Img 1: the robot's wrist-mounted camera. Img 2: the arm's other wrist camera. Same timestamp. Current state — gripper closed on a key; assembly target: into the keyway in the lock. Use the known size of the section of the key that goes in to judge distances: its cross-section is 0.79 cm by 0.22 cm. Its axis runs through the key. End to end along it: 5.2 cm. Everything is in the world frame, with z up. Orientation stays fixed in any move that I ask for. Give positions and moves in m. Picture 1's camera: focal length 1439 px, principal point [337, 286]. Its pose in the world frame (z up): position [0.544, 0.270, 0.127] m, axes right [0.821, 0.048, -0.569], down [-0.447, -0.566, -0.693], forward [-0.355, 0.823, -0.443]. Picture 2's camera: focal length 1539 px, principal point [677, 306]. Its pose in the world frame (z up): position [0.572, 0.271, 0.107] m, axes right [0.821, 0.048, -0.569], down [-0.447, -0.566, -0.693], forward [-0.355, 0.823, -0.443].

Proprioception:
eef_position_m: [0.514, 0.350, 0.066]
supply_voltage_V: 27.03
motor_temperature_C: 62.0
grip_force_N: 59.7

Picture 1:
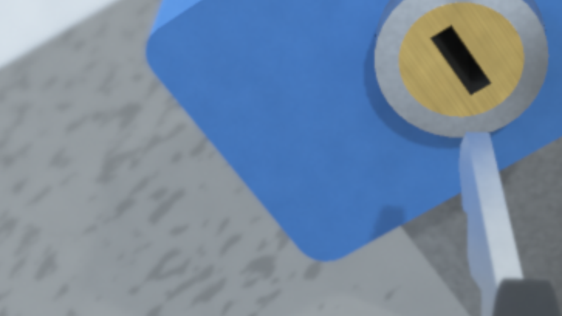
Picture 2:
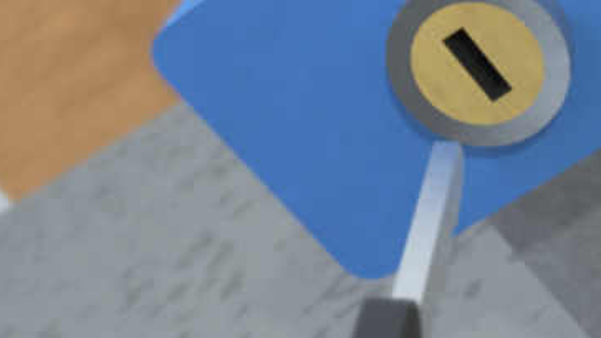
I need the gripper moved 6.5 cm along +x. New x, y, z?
[0.579, 0.350, 0.066]
